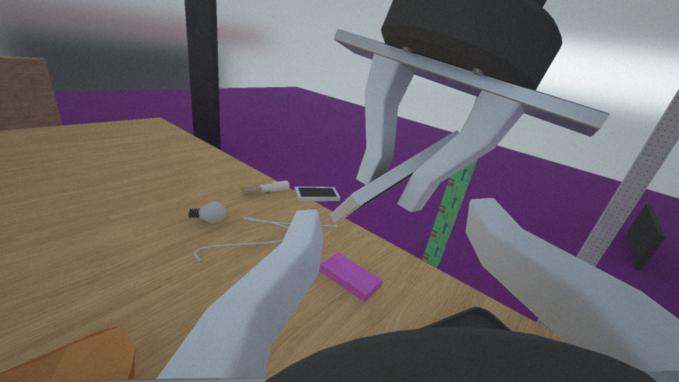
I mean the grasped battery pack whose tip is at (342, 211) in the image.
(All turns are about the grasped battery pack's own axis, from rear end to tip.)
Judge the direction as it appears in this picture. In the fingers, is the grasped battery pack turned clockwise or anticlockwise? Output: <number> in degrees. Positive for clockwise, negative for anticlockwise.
30

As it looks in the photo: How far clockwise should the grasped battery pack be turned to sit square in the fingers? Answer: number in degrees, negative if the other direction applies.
-30

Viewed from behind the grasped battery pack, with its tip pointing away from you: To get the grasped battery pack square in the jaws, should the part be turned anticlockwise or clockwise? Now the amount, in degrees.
clockwise, 30 degrees
